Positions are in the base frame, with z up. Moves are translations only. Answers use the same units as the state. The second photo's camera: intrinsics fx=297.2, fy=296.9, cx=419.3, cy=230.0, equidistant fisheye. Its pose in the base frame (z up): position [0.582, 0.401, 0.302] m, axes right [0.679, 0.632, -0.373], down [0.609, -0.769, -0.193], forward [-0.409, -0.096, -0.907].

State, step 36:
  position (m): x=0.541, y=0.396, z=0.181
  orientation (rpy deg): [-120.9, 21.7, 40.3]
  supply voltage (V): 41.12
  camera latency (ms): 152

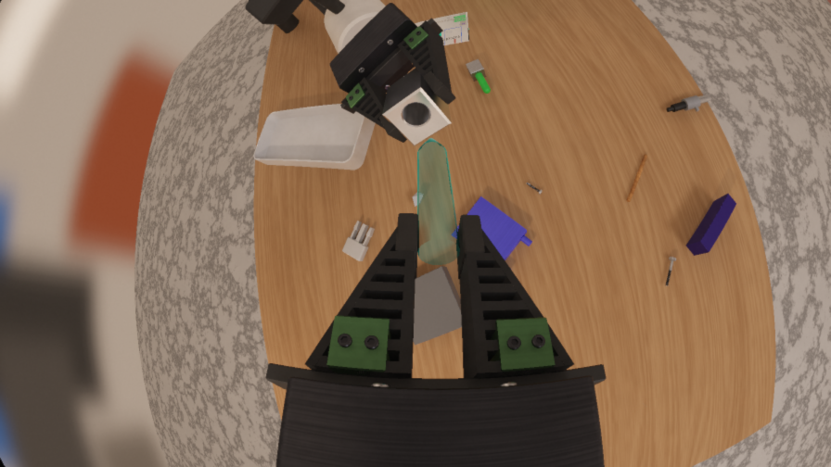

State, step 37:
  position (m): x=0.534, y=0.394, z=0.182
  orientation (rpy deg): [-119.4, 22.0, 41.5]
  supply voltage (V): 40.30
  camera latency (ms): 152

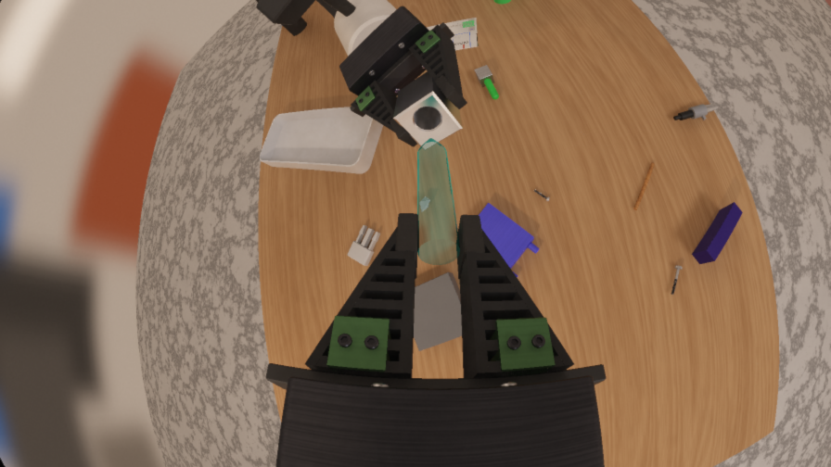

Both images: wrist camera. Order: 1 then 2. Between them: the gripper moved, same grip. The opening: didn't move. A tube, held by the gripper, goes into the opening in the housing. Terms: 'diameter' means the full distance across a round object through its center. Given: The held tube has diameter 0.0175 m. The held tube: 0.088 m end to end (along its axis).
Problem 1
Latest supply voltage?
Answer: 40.30 V

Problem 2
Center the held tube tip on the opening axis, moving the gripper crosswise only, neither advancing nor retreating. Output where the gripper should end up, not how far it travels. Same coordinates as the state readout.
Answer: x=0.532, y=0.394, z=0.185

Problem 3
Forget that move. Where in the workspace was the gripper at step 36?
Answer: x=0.541, y=0.396, z=0.181

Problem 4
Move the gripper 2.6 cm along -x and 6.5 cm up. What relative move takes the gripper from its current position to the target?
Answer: x=-0.026, y=0.000, z=0.065
